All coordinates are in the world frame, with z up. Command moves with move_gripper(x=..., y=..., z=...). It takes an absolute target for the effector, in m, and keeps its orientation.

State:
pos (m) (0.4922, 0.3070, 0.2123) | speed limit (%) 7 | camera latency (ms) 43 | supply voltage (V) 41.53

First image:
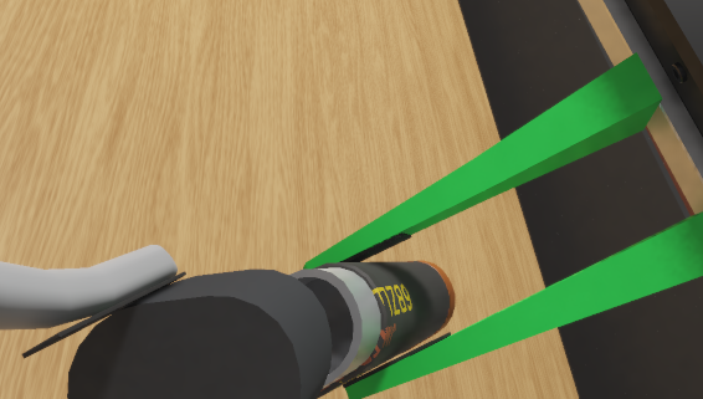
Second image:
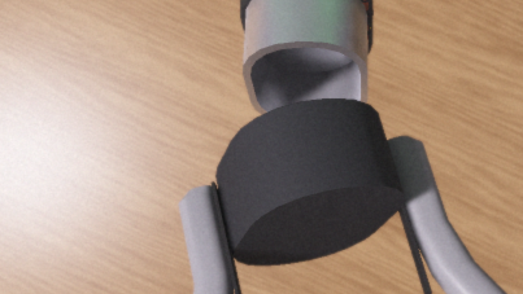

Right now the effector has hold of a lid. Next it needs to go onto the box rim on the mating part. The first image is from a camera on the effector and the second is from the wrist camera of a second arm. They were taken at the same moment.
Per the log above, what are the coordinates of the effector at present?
(0.4922, 0.3070, 0.2123)
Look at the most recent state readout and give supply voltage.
41.53 V
